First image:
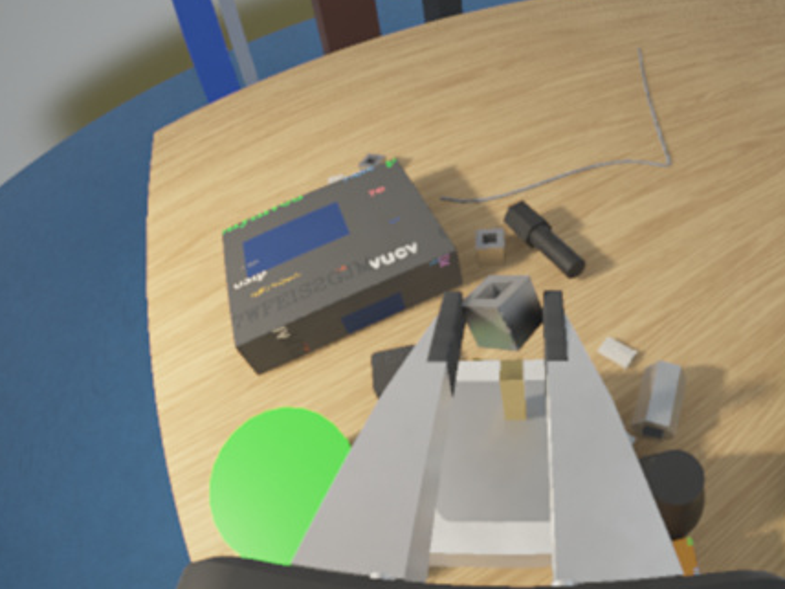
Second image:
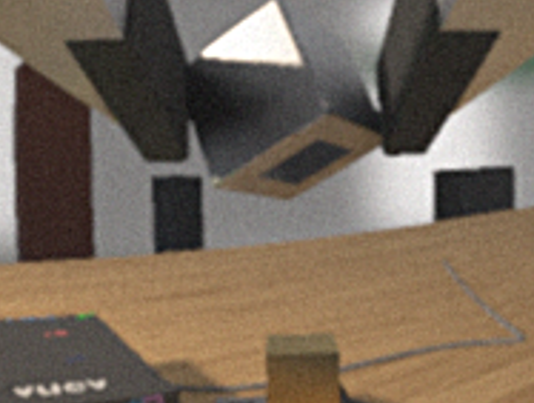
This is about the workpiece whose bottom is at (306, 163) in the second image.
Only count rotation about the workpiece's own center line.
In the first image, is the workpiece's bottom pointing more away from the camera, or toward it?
Away

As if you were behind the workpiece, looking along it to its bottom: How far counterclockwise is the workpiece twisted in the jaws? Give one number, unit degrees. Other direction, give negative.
-34

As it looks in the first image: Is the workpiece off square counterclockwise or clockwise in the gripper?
Clockwise

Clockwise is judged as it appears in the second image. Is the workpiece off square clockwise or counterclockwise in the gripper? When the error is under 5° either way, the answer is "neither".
Counterclockwise

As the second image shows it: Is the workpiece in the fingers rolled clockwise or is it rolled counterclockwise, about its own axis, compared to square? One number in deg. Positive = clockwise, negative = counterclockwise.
-34
